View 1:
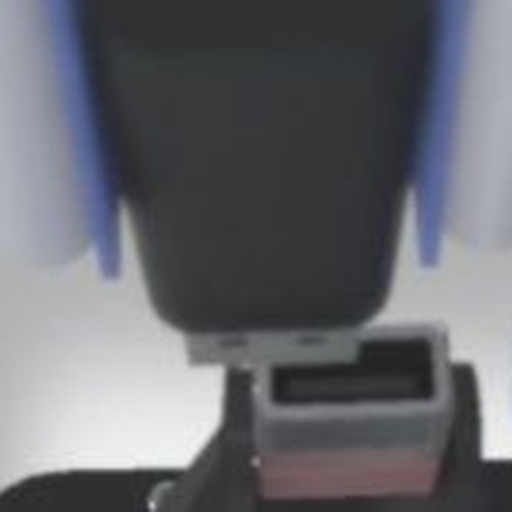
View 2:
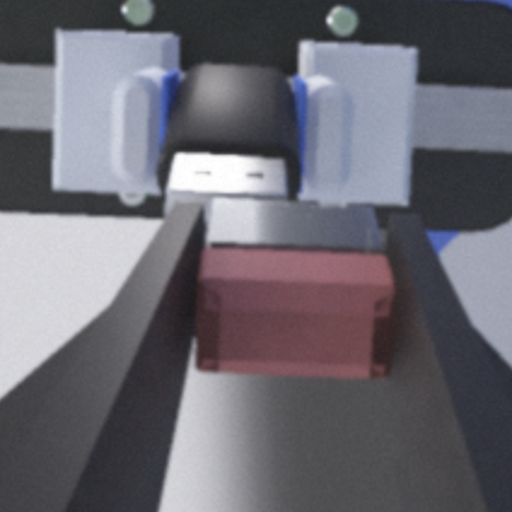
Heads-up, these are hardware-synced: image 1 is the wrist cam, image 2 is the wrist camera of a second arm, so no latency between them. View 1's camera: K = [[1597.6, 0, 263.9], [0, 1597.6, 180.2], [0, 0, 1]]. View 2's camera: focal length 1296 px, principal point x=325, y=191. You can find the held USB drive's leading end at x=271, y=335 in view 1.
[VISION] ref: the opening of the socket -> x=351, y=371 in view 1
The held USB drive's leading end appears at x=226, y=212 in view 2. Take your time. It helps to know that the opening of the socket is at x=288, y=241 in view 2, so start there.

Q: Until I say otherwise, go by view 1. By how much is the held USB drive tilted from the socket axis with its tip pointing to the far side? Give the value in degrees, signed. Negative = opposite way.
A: 3
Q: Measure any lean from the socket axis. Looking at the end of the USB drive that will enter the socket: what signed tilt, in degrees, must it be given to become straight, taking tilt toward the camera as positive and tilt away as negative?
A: 3°
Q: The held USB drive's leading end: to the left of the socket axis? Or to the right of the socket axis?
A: left
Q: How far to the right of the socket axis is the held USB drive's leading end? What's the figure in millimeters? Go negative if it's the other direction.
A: -6.0
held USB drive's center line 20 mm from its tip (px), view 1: x=268, y=234
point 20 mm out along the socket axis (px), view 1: x=361, y=271
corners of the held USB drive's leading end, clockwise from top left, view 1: x=187, y=308, x=353, y=302, x=356, y=362, x=188, y=368
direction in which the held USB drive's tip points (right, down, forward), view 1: [0.01, 0.39, 0.92]
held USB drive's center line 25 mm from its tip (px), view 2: x=232, y=143
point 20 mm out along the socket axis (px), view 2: x=284, y=185
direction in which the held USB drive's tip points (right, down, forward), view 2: [0.05, 0.31, -0.95]
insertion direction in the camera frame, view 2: [0.05, 0.27, -0.96]
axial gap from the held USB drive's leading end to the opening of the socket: 8.7 mm
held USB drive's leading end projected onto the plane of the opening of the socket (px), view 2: x=223, y=239
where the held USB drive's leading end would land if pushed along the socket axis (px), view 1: x=273, y=374
